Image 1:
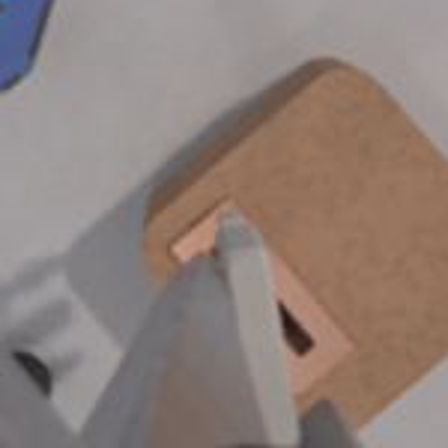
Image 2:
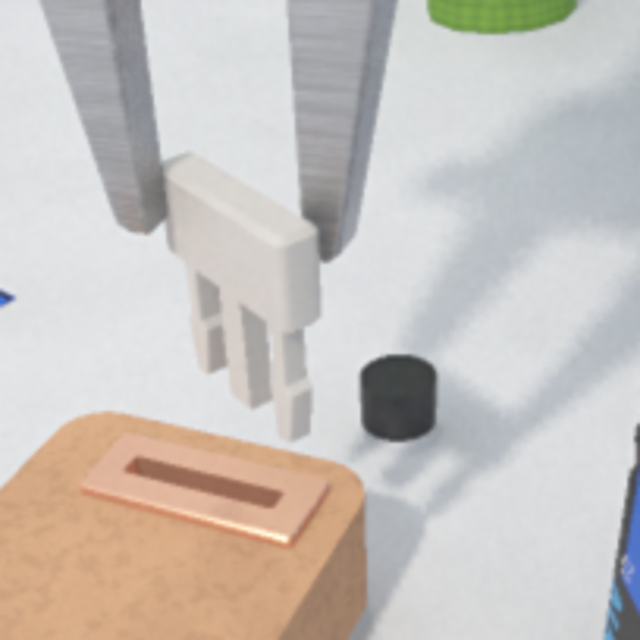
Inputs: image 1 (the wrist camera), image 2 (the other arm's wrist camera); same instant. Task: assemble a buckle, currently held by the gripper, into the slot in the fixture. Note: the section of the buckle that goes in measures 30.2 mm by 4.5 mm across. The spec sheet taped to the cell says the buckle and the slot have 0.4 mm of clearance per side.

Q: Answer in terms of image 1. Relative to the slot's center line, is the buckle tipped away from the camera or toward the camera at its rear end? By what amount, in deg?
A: 0°
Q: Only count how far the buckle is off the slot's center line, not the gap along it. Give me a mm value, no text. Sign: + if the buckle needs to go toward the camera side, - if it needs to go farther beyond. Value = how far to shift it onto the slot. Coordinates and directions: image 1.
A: -13.0
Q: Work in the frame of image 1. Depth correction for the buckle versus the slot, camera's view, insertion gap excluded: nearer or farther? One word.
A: farther
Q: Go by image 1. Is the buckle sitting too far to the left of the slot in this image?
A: Yes
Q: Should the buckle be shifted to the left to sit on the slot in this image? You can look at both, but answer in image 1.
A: No
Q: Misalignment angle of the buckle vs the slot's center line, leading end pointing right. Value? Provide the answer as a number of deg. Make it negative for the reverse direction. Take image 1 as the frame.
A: -1
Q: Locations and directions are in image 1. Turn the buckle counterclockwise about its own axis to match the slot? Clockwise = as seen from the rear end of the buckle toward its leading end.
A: Yes
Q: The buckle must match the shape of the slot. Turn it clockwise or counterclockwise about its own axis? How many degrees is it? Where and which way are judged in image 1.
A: Counterclockwise, 31°
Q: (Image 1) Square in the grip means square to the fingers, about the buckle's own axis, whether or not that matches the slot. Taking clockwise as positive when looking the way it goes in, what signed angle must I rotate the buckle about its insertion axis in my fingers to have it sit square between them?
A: -31°
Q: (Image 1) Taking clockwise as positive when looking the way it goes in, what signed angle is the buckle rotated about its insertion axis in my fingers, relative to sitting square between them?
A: 31°
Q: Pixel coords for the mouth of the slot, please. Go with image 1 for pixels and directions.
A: (262, 297)
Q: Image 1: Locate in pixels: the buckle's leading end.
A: (239, 280)
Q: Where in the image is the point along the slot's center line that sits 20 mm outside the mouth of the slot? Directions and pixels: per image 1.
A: (273, 334)
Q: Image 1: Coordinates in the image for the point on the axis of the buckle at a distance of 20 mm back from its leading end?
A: (251, 320)
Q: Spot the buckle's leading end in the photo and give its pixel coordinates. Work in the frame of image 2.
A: (252, 399)
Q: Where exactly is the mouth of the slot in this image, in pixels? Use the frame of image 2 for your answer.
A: (201, 481)
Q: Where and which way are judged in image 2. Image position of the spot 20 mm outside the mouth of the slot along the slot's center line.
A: (189, 390)
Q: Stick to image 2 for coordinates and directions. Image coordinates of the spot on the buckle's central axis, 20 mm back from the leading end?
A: (241, 292)
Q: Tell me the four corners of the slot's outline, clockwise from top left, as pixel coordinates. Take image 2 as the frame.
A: (135, 455), (285, 491), (273, 510), (121, 471)
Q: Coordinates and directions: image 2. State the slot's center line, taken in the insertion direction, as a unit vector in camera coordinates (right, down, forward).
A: [0.10, 0.77, 0.63]
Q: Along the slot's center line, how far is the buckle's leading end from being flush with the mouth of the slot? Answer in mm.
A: 22.9 mm
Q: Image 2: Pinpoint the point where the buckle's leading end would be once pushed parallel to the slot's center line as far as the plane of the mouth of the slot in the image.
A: (262, 505)
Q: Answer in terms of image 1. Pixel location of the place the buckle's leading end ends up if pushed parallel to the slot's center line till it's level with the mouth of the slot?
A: (230, 244)
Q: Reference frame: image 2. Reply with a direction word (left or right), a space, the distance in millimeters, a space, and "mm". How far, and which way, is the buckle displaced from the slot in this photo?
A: right 10.2 mm
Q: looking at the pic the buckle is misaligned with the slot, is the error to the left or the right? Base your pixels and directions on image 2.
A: to the right
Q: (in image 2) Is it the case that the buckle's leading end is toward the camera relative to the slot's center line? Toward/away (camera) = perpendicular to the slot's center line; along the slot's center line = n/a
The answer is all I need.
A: Yes
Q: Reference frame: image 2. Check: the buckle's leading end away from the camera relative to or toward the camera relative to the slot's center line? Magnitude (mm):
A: Toward, 8.7 mm
